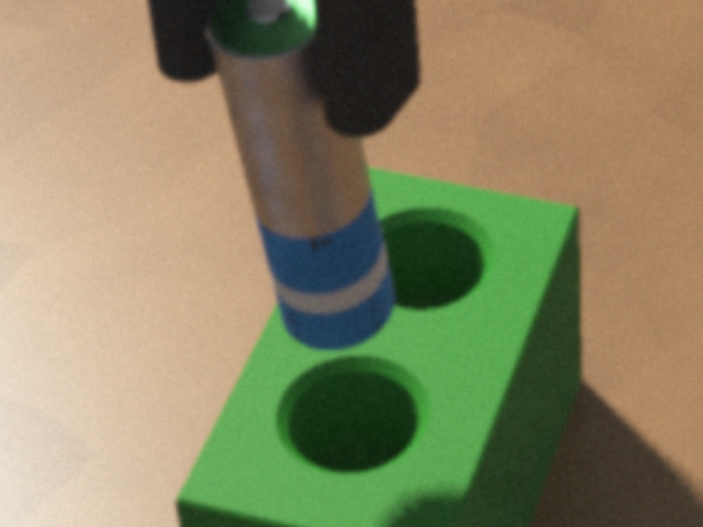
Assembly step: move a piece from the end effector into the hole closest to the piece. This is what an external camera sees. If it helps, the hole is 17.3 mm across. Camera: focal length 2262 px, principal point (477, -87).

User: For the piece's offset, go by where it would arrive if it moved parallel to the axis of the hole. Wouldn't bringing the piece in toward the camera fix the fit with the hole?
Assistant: No
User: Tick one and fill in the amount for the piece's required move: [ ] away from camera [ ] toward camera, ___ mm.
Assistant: Away from camera, 1.6 mm
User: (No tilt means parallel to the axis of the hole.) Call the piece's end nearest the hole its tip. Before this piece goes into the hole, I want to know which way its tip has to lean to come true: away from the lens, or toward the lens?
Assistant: Toward the lens
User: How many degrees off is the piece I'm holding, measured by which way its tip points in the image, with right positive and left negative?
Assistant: 5°
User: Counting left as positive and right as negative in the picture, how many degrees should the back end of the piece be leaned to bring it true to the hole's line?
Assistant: -5°
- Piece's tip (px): (338, 307)
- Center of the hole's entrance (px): (352, 413)
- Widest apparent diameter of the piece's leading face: 115 px
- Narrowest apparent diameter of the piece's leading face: 86 px
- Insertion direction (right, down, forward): [0.04, 0.80, 0.60]
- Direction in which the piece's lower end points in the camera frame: [0.11, 0.76, 0.64]
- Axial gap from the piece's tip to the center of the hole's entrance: 21.6 mm
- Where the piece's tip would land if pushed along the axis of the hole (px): (350, 423)
